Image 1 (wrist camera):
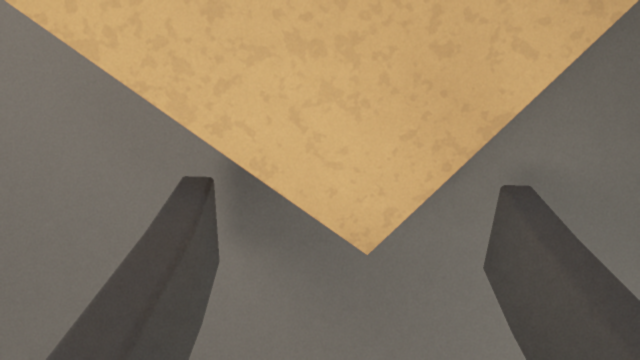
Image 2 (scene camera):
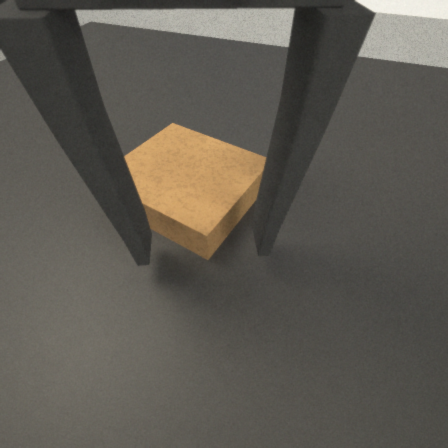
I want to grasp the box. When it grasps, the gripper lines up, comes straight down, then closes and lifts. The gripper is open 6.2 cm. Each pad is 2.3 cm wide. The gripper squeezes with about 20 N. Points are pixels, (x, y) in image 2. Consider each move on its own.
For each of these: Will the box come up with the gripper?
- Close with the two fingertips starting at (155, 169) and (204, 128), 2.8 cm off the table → No
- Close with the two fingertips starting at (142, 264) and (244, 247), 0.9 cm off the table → No
